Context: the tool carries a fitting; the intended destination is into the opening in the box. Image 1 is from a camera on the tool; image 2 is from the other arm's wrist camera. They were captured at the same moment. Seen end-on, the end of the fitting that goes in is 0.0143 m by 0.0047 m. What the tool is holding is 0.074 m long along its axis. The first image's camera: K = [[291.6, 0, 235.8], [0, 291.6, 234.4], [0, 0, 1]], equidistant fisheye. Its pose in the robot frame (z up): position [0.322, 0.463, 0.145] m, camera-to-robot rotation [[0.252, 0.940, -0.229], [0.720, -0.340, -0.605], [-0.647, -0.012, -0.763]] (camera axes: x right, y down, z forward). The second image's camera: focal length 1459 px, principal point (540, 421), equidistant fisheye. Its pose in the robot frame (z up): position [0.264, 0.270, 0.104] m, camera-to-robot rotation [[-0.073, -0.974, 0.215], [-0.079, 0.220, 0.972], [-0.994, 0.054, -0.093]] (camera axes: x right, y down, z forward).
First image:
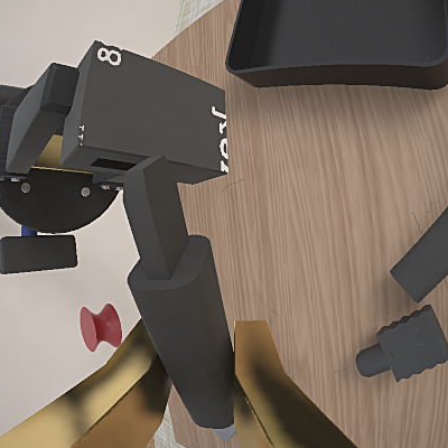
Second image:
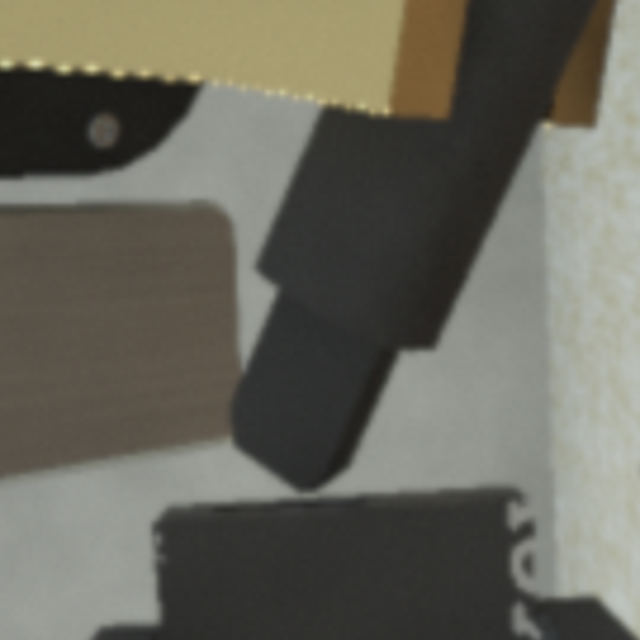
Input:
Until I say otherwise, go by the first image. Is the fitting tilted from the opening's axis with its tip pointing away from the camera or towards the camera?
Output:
Towards
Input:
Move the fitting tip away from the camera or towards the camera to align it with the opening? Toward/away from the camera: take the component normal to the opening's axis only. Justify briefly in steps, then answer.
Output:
The first image: tip at (145, 162), opening at (126, 166)
The second image: tip at (275, 469), opening at (290, 504)
Let g be the gap along the axis, d the offset away from the first image's camera, and s the offset to the right in the first image
s ≈ 3.8 mm
In the first image it looks -0.7 mm out along the axis: 0.96 g + 0.29 d - 0.01 s = -0.7
In the second image it looks -1.4 mm across the axis (right is positive): 0.43 d + 0.9 s = -1.4
Solving: g = 2.7 mm, d = -11.2 mm
=> Away
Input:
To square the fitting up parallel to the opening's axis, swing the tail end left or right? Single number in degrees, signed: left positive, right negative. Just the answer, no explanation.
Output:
+15
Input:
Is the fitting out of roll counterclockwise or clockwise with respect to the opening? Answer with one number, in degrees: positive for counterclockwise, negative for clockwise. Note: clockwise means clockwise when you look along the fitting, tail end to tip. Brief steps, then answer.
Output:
Across its tip, its midline runs from (137, 164) to (154, 161)
Matched to the opening, that would run from (141, 162) to (150, 162)
So it's rolled about 34° clockwise
=> -34
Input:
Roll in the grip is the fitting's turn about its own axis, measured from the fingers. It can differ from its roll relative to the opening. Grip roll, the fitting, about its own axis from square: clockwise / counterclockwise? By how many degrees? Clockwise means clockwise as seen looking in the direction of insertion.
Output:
6° counterclockwise
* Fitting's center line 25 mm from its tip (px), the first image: (176, 279)
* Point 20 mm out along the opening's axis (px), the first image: (127, 260)
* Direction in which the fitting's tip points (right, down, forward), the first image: [-0.13, -0.88, -0.45]
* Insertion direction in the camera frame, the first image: [-0.05, -1.00, 0.06]
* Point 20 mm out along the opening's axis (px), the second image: (279, 306)
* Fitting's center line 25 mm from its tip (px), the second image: (364, 262)
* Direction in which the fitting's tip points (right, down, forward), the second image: [-0.42, 0.87, 0.26]
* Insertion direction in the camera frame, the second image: [0.05, 1.00, 0.06]
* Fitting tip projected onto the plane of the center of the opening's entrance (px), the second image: (276, 494)
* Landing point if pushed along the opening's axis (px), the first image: (146, 148)
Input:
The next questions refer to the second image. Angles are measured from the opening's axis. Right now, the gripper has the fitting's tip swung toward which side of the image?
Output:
Left
